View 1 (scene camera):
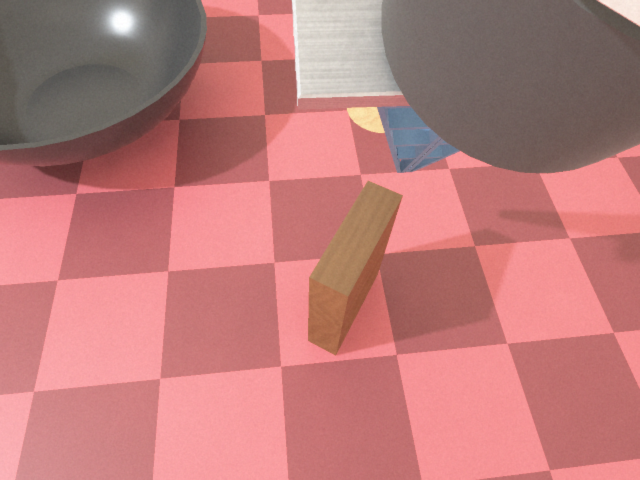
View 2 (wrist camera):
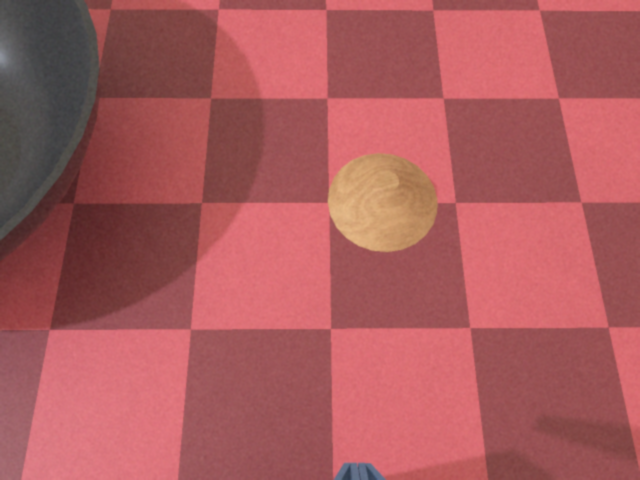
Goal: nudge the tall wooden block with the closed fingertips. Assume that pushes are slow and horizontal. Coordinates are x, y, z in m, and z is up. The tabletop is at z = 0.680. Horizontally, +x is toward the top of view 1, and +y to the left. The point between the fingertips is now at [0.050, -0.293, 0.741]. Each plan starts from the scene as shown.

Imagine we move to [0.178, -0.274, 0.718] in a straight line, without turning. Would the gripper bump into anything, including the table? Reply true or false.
false

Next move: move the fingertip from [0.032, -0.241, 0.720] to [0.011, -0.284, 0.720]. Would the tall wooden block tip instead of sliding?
Yes.

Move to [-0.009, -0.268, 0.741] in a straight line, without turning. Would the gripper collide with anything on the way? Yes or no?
Yes

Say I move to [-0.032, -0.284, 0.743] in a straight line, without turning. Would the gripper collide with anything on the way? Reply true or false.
true
